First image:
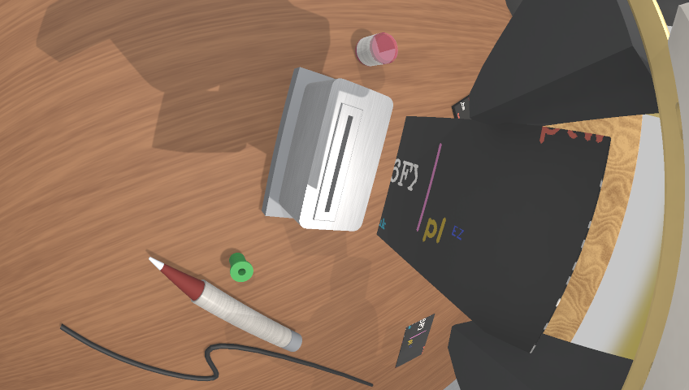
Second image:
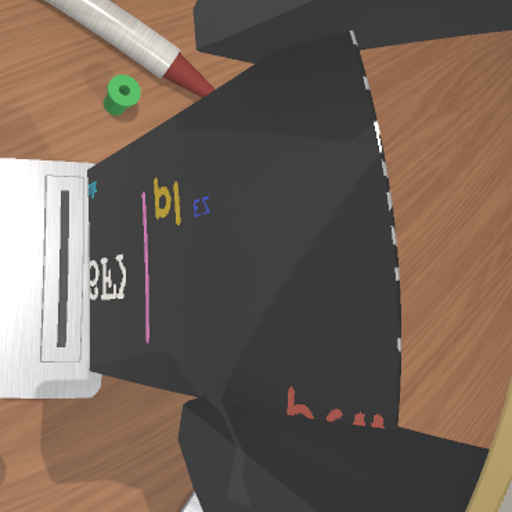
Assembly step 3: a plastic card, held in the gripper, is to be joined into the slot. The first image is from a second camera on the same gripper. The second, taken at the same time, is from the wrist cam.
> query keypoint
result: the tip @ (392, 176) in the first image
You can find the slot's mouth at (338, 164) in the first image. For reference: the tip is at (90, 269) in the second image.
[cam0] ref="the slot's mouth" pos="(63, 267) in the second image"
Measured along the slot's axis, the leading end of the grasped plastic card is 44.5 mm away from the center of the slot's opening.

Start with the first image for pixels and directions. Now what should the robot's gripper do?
Tilt the plastic card's tail end 12° away from the camera, pivoting on its tip. Shift the plastic card 3.8 mm down in the image. Then push it straight in.
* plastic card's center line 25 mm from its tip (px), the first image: (424, 190)
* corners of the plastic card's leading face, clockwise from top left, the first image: (405, 119), (406, 119), (378, 231), (377, 231)
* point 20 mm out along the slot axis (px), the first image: (357, 172)
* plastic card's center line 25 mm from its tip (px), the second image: (140, 260)
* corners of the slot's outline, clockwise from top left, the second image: (60, 190), (69, 190), (65, 347), (56, 347)
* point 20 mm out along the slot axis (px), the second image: (75, 263)
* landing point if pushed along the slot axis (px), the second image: (60, 278)
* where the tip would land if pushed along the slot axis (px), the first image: (341, 158)
